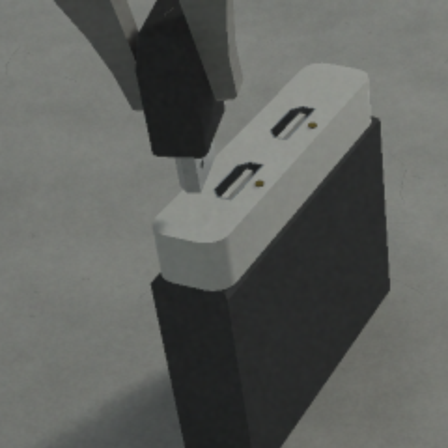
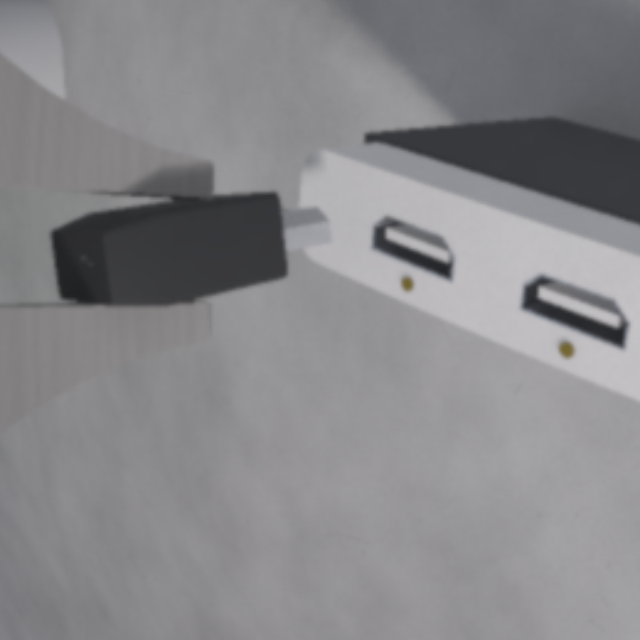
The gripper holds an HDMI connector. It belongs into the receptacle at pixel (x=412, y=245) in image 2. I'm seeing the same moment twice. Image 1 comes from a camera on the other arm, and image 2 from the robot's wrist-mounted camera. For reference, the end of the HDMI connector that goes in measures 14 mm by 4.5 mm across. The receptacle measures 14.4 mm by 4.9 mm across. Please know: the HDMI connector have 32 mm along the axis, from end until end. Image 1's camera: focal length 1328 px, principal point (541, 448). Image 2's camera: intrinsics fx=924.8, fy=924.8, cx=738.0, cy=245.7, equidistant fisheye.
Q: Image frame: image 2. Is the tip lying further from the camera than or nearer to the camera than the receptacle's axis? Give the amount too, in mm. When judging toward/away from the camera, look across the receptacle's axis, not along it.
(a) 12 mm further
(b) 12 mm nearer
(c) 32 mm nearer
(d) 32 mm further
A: a
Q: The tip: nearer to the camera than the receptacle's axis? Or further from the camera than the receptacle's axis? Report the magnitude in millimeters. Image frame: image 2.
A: further, 12 mm
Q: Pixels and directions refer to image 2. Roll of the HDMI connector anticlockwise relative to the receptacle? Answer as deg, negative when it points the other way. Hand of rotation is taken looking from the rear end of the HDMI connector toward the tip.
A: 16.1
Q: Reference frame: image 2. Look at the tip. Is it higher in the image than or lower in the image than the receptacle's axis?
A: higher
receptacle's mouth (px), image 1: (236, 179)
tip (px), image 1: (197, 174)
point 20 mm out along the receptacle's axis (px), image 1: (223, 91)
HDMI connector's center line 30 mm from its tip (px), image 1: (171, 30)
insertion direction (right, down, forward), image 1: [-0.03, 0.73, 0.68]
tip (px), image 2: (297, 224)
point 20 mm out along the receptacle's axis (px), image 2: (294, 274)
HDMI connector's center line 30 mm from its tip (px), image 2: (97, 262)
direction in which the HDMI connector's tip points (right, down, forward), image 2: [0.41, -0.15, 0.90]
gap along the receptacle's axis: 9 mm
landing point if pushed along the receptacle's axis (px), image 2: (345, 215)
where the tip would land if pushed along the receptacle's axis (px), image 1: (203, 212)
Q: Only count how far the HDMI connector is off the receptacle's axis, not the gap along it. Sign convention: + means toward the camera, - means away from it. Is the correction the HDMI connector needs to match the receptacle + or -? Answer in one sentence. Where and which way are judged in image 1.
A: The correction is -.
